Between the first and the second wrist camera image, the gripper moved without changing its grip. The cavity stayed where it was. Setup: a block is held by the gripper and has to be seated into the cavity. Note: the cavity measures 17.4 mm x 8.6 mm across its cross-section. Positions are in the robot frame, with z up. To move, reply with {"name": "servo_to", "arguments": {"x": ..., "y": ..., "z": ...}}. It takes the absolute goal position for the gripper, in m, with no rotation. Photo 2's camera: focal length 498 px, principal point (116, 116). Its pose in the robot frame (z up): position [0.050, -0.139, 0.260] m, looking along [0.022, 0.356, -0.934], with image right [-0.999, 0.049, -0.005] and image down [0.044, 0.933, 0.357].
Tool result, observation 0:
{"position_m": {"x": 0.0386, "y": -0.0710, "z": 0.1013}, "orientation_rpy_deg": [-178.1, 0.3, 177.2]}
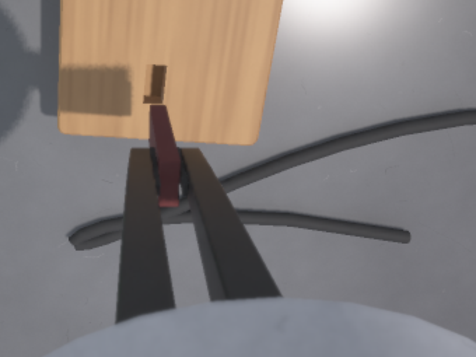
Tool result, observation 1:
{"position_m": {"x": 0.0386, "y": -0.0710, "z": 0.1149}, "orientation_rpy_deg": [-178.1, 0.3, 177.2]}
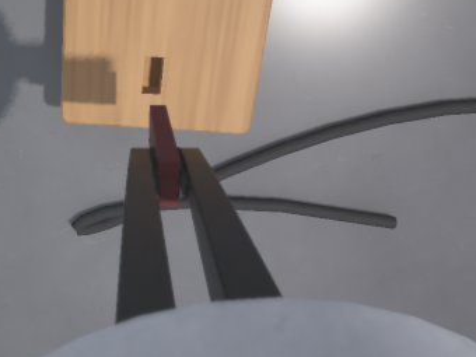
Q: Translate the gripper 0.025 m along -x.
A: {"name": "servo_to", "arguments": {"x": 0.0136, "y": -0.0710, "z": 0.1149}}
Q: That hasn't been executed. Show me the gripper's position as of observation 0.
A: {"x": 0.0386, "y": -0.0710, "z": 0.1013}
